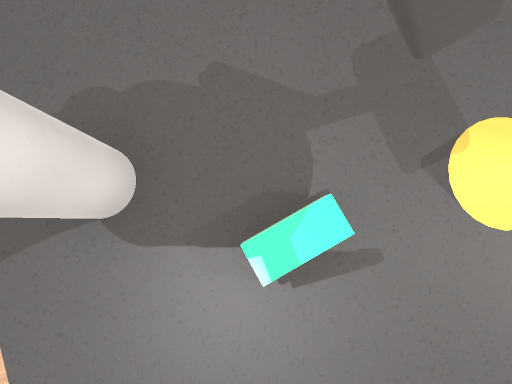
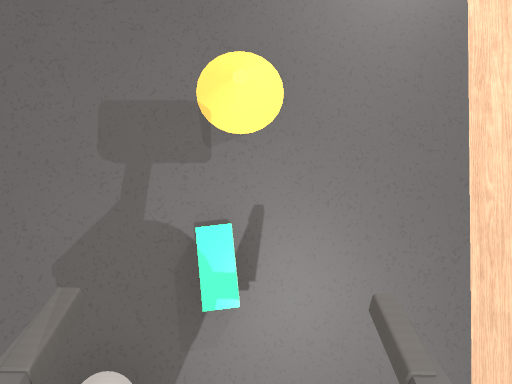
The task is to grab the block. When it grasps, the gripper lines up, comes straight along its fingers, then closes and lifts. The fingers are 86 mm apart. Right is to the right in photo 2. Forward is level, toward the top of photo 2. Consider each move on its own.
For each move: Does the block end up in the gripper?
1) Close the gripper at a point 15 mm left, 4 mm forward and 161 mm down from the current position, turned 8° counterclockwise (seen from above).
Yes.
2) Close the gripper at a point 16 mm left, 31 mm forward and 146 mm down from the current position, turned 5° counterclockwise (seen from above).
No.
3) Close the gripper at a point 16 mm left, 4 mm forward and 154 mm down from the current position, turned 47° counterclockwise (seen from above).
No.
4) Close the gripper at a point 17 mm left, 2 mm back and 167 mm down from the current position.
Yes.
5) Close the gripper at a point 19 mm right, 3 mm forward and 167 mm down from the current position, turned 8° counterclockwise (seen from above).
No.
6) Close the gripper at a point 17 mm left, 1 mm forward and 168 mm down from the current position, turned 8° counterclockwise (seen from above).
Yes.
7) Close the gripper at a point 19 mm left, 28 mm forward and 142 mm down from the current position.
No.
